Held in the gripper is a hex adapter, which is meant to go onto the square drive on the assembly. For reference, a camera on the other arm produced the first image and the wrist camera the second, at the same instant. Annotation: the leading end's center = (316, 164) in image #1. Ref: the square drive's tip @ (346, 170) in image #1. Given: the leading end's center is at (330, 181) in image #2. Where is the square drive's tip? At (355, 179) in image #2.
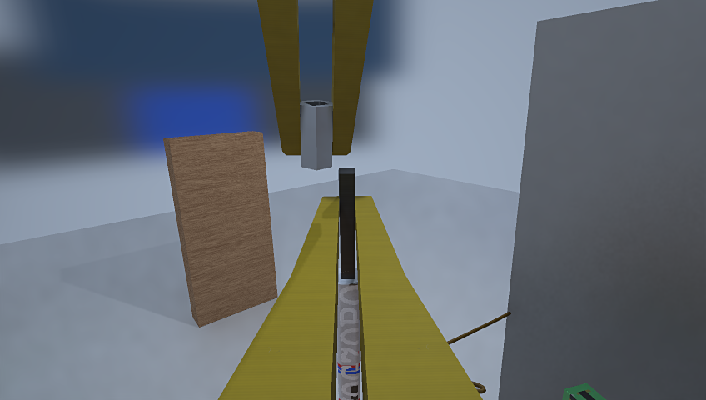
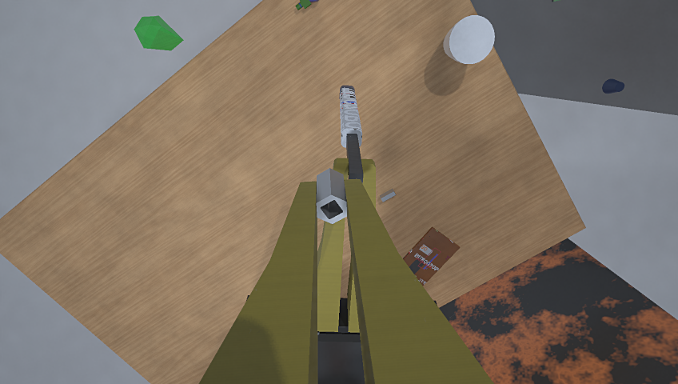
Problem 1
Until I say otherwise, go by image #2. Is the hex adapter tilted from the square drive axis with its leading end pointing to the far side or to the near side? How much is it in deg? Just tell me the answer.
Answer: 0°

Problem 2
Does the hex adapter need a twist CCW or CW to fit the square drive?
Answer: It needs a 34° twist CW.

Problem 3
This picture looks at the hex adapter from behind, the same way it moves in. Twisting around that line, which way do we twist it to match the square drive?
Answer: Clockwise.

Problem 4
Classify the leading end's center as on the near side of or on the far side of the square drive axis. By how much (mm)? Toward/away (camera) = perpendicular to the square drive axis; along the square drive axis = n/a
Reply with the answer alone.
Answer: 1.1 mm to the near side

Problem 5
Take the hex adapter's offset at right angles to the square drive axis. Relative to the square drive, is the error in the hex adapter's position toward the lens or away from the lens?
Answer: Toward the lens

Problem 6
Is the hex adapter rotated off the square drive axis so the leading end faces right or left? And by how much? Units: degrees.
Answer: 2° left

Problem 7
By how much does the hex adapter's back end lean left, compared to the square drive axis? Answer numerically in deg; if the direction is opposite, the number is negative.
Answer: -2
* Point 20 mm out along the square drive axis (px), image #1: (346, 119)
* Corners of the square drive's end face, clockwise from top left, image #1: (338, 167), (354, 167), (355, 173), (338, 173)
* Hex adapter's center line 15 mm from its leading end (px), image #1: (316, 126)
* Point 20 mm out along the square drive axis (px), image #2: (358, 203)
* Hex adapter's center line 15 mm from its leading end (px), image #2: (331, 198)
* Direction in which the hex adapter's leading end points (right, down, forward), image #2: [-0.05, -0.50, 0.87]
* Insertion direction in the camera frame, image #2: [-0.01, -0.50, 0.87]
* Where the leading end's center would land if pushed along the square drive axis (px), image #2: (330, 178)
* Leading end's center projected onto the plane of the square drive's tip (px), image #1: (317, 170)
